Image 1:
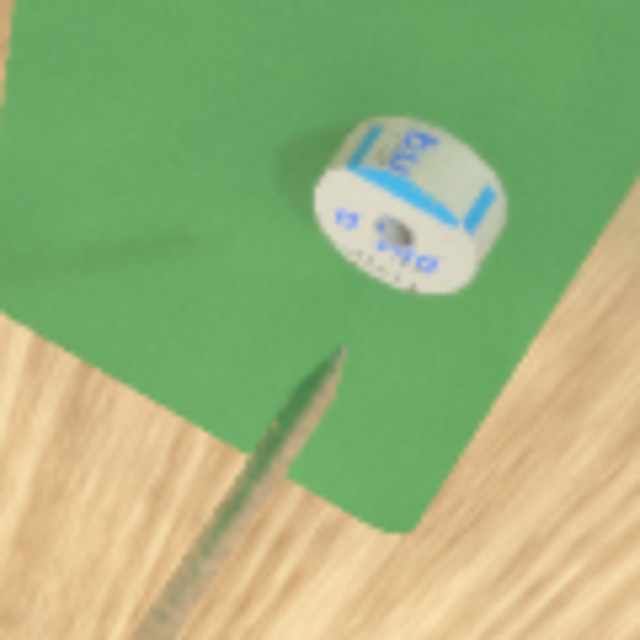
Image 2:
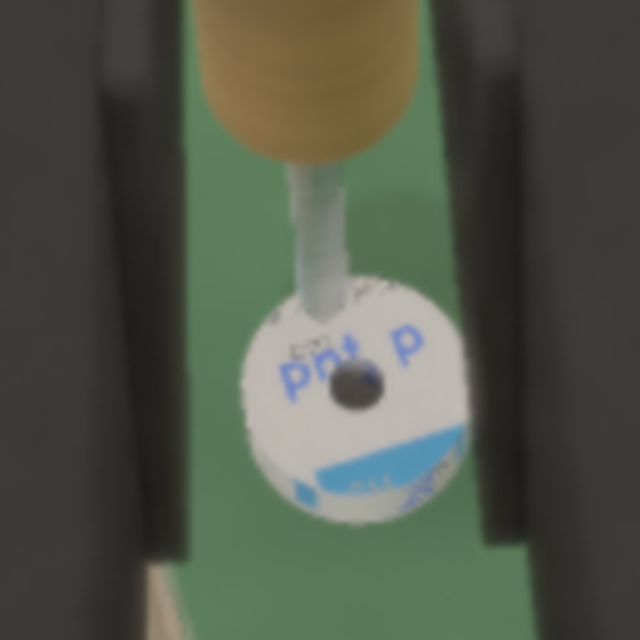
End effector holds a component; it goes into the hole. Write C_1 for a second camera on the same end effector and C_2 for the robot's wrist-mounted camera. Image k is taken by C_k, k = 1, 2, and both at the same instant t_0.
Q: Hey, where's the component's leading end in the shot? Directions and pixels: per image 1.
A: (345, 347)

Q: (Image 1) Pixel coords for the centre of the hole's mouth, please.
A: (393, 232)

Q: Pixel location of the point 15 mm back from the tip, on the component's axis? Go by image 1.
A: (235, 512)

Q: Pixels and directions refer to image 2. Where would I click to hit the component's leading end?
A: (323, 322)

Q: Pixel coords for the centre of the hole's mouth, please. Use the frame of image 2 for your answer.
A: (356, 384)

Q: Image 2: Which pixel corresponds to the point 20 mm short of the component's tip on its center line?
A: (315, 167)

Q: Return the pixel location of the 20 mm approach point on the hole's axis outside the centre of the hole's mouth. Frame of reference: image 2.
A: (345, 245)

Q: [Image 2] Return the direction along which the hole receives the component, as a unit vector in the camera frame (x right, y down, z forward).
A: [0.05, 0.51, 0.86]

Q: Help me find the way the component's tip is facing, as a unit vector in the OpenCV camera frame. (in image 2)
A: [0.03, 0.52, 0.86]

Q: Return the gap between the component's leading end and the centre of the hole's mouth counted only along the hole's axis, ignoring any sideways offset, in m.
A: 0.0094

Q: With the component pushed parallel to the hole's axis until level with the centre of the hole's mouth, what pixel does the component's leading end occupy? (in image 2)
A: (330, 384)

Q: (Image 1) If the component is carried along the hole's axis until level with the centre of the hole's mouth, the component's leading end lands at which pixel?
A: (409, 245)

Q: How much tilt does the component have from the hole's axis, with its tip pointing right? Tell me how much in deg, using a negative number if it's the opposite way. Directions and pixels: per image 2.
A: -1

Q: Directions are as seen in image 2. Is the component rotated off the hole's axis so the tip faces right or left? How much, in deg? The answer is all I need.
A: 1° left

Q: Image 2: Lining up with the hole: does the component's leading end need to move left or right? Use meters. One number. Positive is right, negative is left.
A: 0.0015
